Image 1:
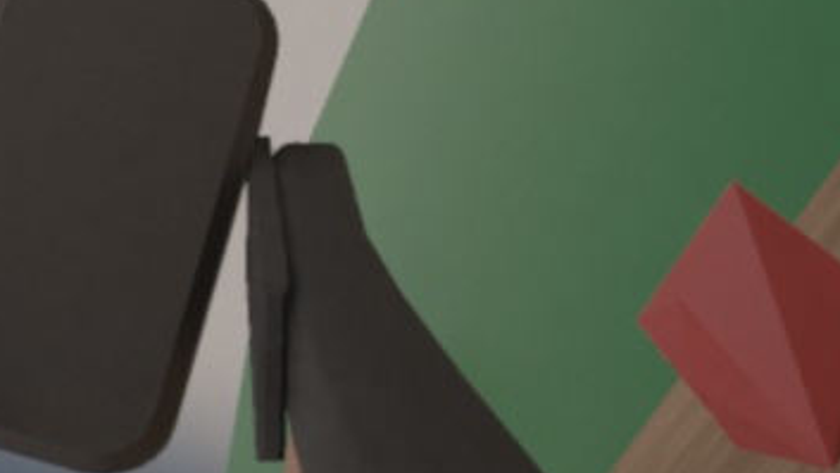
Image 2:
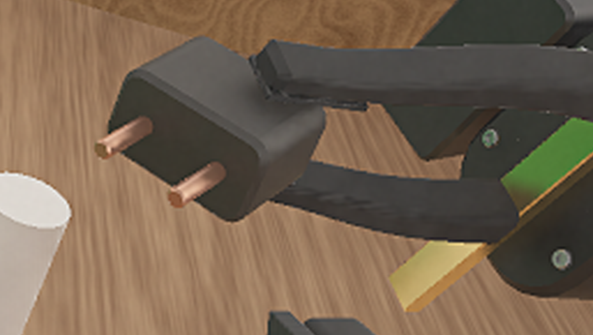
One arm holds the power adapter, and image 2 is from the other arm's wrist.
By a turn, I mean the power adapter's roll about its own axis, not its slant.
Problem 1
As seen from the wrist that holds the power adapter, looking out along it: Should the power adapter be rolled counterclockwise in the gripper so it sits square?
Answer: yes
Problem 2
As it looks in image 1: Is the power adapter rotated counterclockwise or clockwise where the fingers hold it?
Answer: clockwise
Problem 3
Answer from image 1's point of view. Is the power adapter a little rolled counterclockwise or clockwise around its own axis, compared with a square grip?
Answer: clockwise
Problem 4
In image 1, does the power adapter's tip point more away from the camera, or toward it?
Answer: away
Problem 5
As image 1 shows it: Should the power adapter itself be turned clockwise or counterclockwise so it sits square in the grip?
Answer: counterclockwise
